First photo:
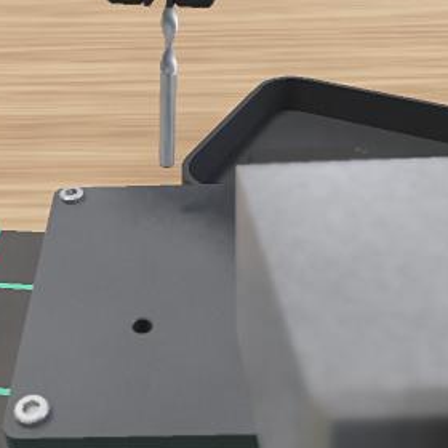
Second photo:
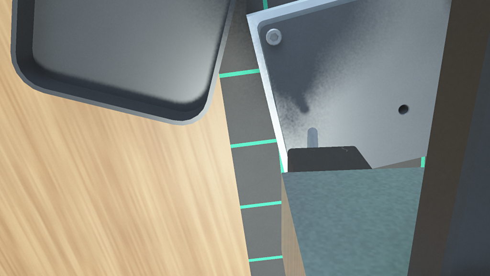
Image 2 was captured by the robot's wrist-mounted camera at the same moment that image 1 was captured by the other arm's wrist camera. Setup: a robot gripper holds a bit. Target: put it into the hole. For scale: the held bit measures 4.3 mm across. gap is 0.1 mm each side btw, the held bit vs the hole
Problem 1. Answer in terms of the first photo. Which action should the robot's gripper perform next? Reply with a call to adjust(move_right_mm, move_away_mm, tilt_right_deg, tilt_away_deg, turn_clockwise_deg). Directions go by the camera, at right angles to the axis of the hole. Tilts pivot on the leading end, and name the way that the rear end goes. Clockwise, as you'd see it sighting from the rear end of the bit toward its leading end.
adjust(-7.4, -44.1, -3, -10, 0)
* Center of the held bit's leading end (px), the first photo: (166,165)
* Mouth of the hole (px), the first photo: (142,325)
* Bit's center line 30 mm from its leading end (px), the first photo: (168,52)
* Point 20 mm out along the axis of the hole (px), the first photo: (138,255)
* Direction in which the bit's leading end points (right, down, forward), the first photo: [-0.02, 0.91, 0.41]
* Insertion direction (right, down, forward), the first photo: [0.03, 0.83, 0.56]
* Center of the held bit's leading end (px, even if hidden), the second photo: (312,131)
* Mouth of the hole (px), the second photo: (403,109)
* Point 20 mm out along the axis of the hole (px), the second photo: (424,124)
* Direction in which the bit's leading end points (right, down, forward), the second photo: [0.17, -0.37, 0.91]
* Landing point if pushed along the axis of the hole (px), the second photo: (306,120)
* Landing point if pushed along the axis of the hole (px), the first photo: (167,209)
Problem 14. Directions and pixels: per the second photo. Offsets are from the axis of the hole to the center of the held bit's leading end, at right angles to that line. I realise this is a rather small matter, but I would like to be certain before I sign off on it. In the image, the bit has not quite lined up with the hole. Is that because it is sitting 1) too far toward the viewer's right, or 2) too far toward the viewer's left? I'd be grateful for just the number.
2
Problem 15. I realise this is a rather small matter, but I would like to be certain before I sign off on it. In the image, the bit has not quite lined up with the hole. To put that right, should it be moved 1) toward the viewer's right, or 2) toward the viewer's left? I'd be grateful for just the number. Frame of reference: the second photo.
1
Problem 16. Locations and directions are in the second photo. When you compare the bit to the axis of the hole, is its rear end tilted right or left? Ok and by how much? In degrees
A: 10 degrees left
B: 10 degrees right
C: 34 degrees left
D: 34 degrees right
A
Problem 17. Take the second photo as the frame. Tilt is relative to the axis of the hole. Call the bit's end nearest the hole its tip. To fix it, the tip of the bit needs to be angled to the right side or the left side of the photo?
It needs to be angled to the left side.
